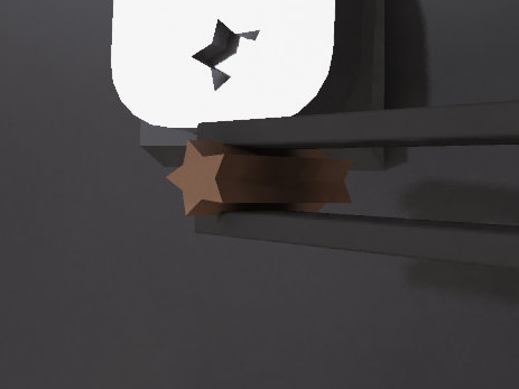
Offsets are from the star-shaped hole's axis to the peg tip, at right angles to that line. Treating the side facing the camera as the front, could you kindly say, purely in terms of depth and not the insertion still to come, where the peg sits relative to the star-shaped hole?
In front of it
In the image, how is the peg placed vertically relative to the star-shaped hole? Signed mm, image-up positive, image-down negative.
-14 mm
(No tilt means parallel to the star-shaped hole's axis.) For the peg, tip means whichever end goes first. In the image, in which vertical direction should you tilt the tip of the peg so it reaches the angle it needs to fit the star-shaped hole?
Down
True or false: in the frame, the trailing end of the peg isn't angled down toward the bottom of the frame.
False
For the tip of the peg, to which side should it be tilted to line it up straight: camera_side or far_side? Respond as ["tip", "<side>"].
["tip", "far_side"]
